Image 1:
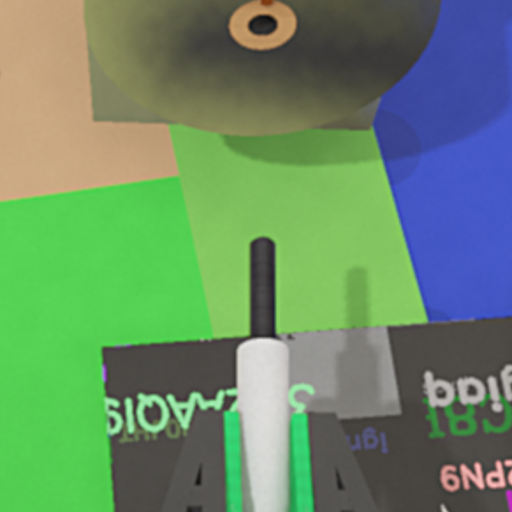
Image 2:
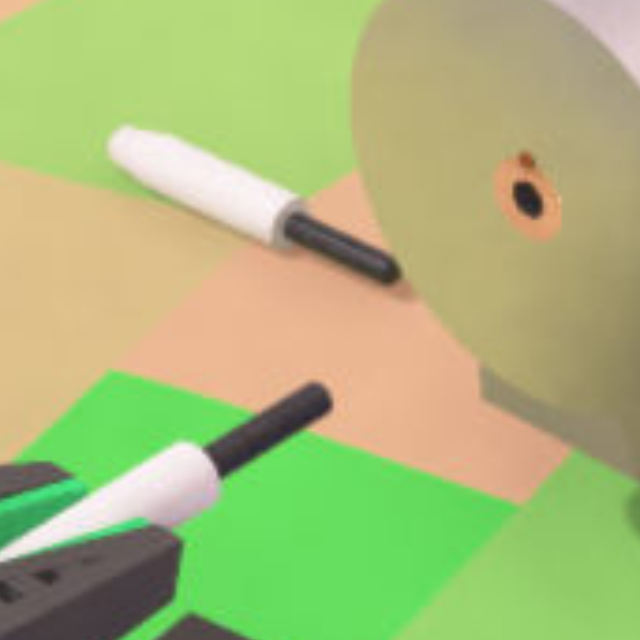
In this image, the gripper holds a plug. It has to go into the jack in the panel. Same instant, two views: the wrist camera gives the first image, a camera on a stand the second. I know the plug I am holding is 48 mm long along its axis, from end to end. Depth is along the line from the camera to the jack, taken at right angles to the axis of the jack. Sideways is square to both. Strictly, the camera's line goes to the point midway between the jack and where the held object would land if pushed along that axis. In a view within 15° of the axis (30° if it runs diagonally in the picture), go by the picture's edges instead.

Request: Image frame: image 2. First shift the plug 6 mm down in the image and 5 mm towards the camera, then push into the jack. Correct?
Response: No. That move goes the wrong way. Shift the plug 6 mm up in the image and 5 mm towards the camera. Then push it straight in.
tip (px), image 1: (262, 241)
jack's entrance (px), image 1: (262, 25)
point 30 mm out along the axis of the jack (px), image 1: (263, 196)
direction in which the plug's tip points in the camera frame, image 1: [0.03, -0.95, 0.31]
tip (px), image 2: (323, 395)
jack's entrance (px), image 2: (528, 199)
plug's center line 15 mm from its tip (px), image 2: (217, 460)
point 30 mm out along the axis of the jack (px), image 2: (330, 319)
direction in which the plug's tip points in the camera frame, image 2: [0.62, -0.35, 0.71]
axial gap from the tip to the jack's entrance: 32 mm
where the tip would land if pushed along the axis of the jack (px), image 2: (533, 264)
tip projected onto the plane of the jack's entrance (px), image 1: (261, 63)
